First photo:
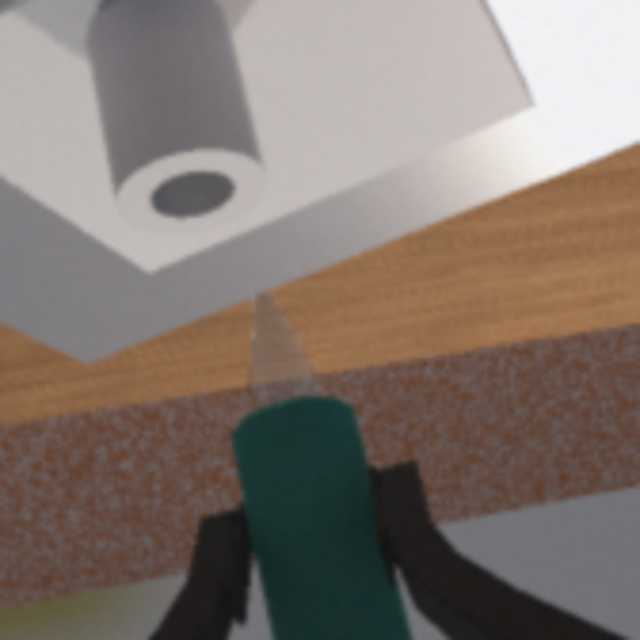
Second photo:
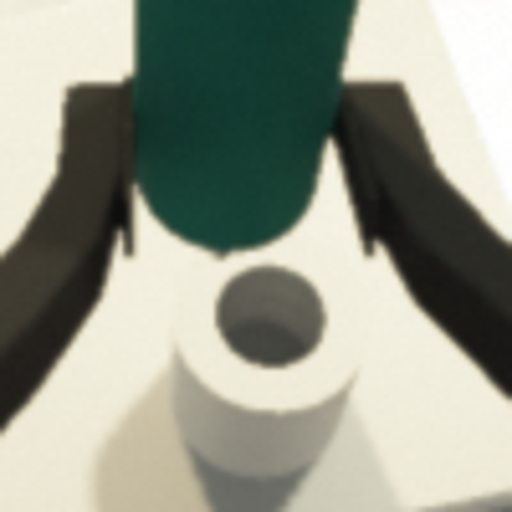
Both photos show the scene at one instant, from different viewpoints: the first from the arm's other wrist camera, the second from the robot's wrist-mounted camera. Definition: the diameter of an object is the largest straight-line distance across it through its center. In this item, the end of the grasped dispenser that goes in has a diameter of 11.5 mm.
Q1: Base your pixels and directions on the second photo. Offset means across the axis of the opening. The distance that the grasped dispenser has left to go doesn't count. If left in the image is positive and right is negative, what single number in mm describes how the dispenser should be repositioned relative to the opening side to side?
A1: -6 mm
